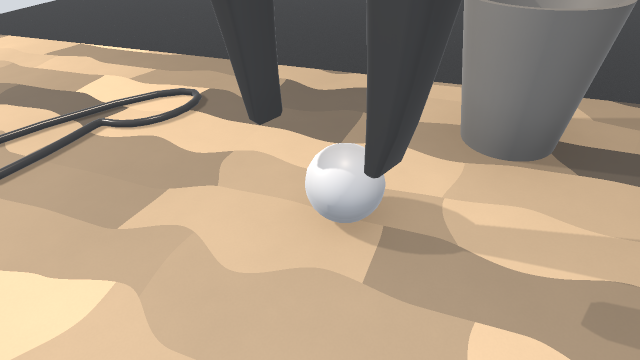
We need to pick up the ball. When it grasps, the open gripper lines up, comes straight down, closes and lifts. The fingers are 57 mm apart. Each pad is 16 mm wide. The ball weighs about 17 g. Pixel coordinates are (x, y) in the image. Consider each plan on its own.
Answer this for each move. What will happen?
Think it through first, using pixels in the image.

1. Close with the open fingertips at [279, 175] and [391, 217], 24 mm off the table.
Way in: clear.
The fingers overlap it by 10 mm from their tips.
They meet a corner or a slope.
That's too steep for friction to hold.
Answer: It slips out as the fingers close.

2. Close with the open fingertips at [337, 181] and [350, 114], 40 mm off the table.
Way in: clear.
Between the pads: nothing. They close 2 mm short of it.
Answer: The fingers miss it, and close on air.

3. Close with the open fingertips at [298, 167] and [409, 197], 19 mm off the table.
Way in: clear.
The fingers overlap it by 18 mm from their tips.
Width at the pads: 37 mm
Once gripped, the pads press on it head-on.
Weight: about 17 g
Center of mass: [344, 182], 1 mm horizontally from the middle of where it's gripped
The pads can hold that.
Answer: It's held firmly, and lifts cleanly.

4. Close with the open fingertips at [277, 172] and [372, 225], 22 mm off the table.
Way in: clear.
The fingers overlap it by 12 mm from their tips.
They meet a corner or a slope.
That's too steep for friction to hold.
Answer: It slips out as the fingers close.

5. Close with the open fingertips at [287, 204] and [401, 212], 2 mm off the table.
Way in: clear.
The fingers overlap it by 35 mm from their tips.
Width at the pads: 37 mm
Once gripped, the pads press on it head-on.
Weight: about 17 g
Center of mass: [344, 182], 1 mm horizontally from the middle of where it's gripped
The pads can hold that.
Answer: It's held firmly, and lifts cleanly.
